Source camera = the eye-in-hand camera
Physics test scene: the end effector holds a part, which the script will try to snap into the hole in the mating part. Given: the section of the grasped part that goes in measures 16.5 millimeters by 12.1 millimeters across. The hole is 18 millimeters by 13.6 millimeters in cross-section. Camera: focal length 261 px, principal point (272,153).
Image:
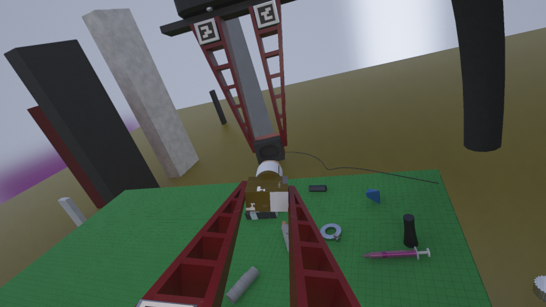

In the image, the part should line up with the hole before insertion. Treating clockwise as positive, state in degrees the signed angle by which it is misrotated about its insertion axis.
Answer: +12.1°

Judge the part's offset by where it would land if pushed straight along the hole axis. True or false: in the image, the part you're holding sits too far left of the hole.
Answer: False

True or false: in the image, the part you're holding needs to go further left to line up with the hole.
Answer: True

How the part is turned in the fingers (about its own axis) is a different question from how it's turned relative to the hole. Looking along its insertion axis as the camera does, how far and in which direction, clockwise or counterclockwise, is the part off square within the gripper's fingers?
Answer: It's 7.5° counterclockwise off square in the fingers.

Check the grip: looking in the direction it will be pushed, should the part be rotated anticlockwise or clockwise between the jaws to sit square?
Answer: It should be rotated clockwise between the jaws.
